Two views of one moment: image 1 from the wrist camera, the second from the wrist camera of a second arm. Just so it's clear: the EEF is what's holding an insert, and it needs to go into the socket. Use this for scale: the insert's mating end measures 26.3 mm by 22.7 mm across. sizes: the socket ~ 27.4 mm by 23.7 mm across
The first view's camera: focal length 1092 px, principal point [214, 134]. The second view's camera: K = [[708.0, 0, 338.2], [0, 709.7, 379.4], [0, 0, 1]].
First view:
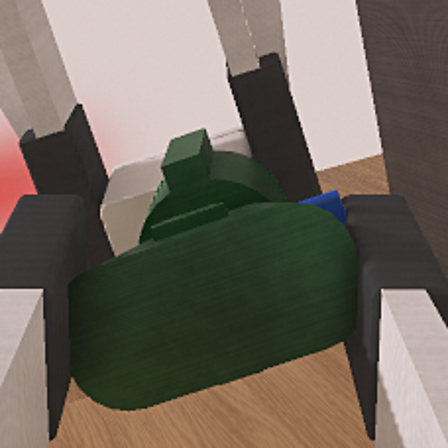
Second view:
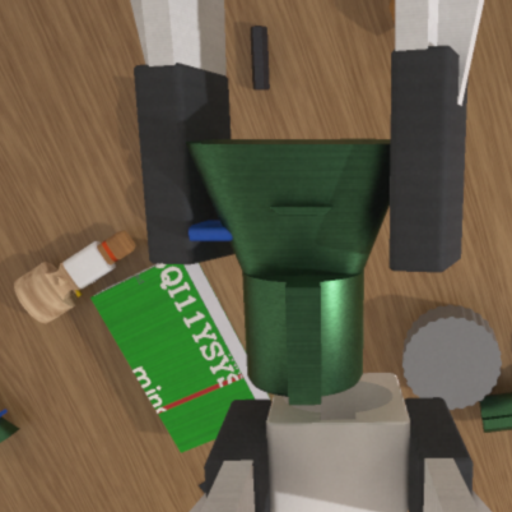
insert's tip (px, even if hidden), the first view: [219, 216]
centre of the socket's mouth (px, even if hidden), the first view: [205, 274]
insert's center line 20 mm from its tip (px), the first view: [215, 252]
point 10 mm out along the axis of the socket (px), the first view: [205, 297]
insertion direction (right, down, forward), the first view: [0.00, -0.26, 0.97]
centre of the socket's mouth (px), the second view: [338, 395]
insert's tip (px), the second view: [305, 376]
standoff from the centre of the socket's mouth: 7.7 mm
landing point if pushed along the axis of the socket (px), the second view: [306, 413]
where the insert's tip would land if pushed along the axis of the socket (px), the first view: [219, 201]
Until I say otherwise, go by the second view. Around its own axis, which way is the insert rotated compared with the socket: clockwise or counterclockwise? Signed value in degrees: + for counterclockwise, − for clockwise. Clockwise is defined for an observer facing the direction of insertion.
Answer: 2
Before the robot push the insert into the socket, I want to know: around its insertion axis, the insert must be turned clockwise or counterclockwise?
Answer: Clockwise
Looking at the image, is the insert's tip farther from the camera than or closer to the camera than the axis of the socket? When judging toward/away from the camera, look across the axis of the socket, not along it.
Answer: closer
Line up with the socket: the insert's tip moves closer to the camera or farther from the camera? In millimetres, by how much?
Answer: 11.8 mm farther
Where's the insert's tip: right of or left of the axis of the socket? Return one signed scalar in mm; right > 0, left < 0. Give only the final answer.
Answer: -6.6
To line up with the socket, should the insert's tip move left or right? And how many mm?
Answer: 6.6 mm right
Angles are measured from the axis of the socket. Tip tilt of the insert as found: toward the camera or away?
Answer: As found, the tip is tilted 5° away from the camera.
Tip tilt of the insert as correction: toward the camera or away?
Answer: As correction, the tip should be tilted 5° toward the camera.
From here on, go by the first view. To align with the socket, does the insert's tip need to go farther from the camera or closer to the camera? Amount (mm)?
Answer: 13.3 mm farther
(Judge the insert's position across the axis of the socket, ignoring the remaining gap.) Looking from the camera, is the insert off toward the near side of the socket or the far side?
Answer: Near side
